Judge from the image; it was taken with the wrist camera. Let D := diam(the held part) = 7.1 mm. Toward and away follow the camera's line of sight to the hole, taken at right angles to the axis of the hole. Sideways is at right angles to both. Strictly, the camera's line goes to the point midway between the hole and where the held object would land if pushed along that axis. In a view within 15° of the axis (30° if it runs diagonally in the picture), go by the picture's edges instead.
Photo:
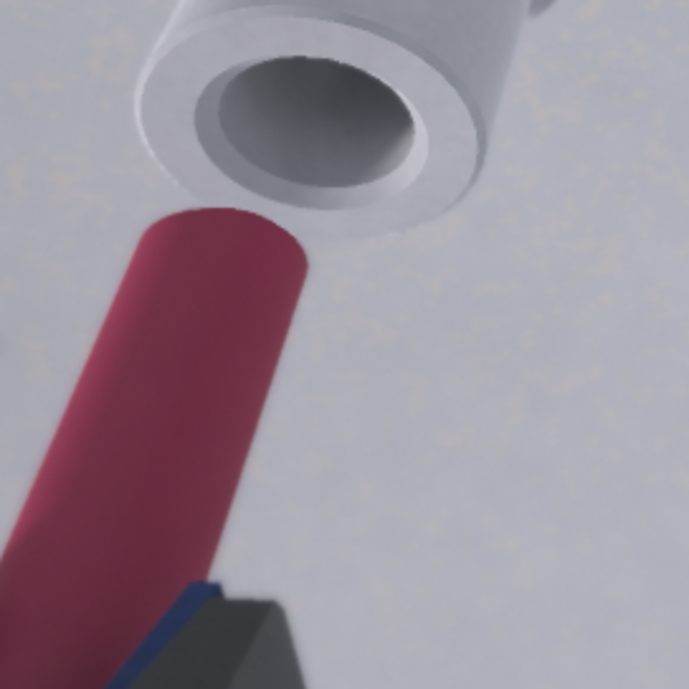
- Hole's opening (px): (313,135)
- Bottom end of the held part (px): (229,247)
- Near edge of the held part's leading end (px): (244,210)
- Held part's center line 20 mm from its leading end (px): (75,651)
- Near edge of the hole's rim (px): (340,73)
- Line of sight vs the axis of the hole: 46°
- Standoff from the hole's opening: 8 mm
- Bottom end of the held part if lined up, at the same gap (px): (264,256)
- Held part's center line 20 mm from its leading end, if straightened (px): (56,644)
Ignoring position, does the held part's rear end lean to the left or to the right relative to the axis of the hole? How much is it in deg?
Right, 2°
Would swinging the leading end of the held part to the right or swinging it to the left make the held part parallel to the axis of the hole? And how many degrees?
Right, 2°
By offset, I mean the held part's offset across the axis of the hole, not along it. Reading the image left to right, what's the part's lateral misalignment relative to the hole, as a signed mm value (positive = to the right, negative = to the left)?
-2 mm
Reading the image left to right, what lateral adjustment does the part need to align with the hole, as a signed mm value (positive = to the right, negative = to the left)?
+2 mm
